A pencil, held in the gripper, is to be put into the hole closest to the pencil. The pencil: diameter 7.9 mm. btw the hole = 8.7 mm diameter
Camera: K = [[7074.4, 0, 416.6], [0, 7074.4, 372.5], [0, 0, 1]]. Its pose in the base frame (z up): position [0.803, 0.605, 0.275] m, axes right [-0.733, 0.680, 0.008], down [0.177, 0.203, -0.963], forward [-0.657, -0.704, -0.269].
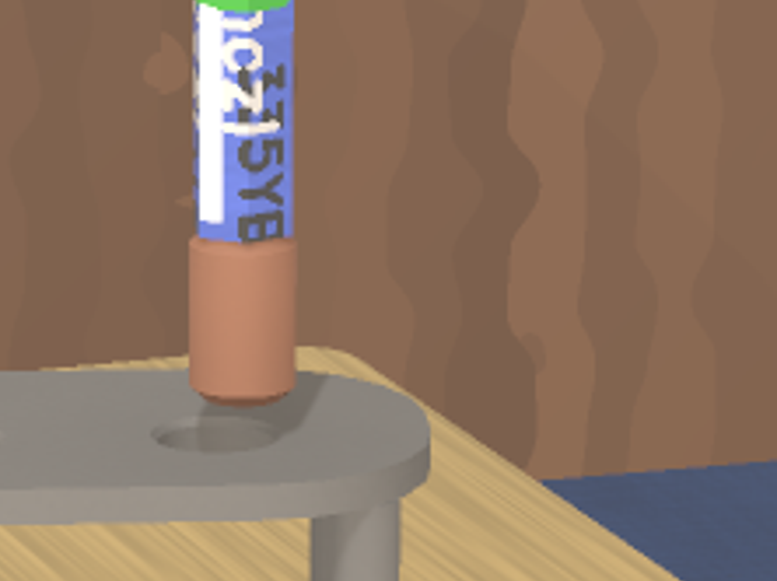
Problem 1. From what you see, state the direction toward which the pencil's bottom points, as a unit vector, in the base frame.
[0.00, 0.00, -1.00]
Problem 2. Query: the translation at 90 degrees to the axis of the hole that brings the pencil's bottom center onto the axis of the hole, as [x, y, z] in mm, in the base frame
[1.8, -0.9, 0.0]
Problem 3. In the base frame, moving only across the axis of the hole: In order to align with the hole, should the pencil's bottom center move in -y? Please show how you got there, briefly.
Move right ≈ -1.9 mm, along [-0.75, 0.66, 0.00]
Move away from the camera ≈ -0.5 mm, along [-0.66, -0.75, 0.00]
y: -1.9 × 0.66 + -0.5 × -0.75 = -0.9 mm
Final answer: yes
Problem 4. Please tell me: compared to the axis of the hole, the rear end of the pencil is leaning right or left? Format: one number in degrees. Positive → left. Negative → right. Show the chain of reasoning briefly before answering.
Bottom at (242, 396)
20 mm back along its center line: (243, 133)
If it were straight, that would be at (243, 133)
The difference has a component of 0.0 px right
At about 13.67 px/mm, that's 0.0 / 13.67 = 0.0 mm
Its rear end leans asin(0.0 / 20) = 0° that way
Final answer: 0
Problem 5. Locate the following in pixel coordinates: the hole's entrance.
(216, 434)
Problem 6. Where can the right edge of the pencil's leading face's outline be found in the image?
(282, 396)
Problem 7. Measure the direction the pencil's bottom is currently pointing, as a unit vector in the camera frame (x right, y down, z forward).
[-0.01, 0.96, 0.27]
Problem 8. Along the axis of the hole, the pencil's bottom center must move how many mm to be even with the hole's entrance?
2.8 mm
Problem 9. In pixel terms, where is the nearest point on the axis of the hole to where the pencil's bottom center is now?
(216, 398)
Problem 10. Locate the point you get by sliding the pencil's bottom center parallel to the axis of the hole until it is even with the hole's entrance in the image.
(242, 432)
